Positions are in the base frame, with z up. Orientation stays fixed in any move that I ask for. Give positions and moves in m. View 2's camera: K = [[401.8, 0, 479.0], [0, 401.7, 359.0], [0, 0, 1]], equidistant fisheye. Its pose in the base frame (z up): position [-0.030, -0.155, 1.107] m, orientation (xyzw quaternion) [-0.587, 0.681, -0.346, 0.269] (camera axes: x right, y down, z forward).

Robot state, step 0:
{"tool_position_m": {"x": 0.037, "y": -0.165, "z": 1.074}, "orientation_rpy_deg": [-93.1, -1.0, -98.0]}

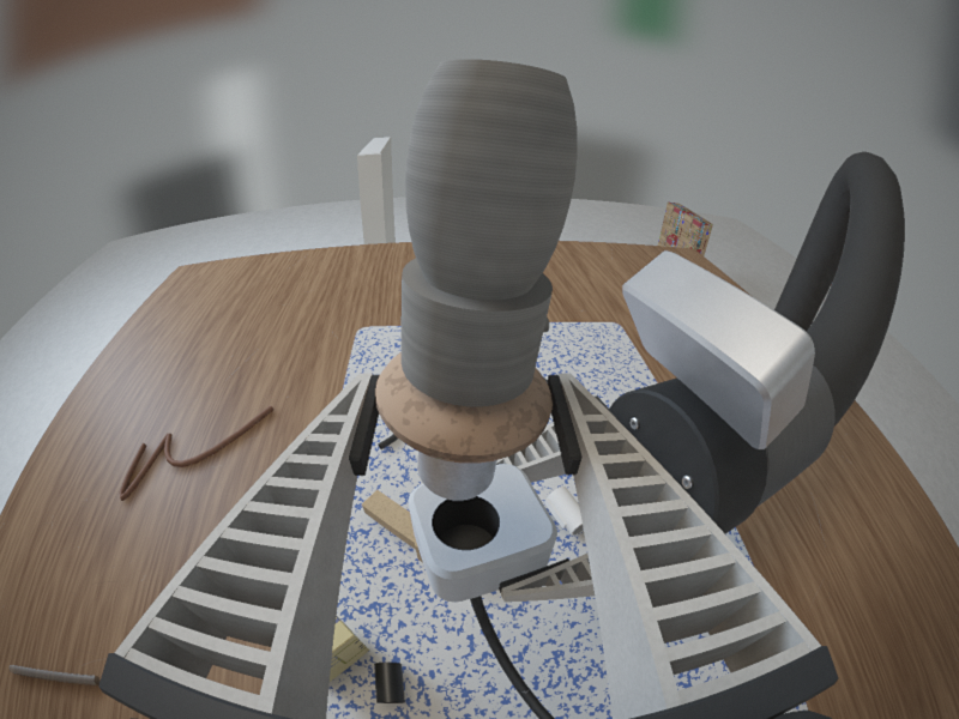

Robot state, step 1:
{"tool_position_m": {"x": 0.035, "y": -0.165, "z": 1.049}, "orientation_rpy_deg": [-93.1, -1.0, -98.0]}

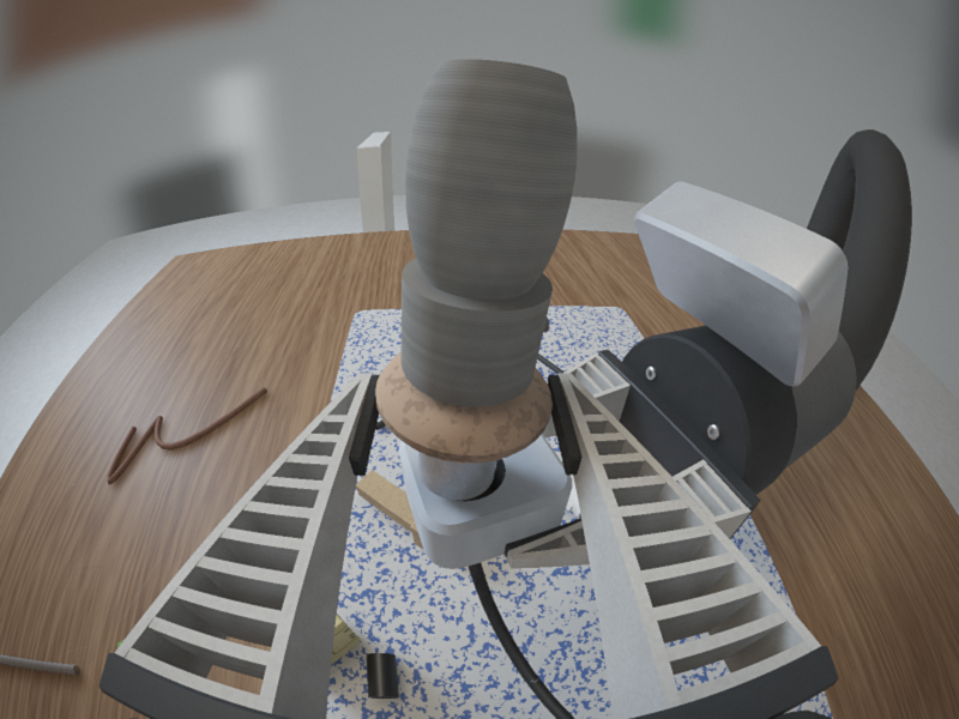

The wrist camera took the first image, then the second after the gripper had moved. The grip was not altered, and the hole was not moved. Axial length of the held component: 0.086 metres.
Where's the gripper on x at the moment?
0.035

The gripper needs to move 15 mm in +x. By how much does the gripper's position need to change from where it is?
{"x": 0.015, "y": 0.000, "z": 0.000}

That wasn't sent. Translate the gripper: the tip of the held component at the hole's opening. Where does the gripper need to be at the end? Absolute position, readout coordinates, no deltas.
{"x": 0.037, "y": -0.168, "z": 1.047}

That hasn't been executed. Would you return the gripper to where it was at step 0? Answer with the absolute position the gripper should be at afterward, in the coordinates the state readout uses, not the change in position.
{"x": 0.037, "y": -0.165, "z": 1.074}
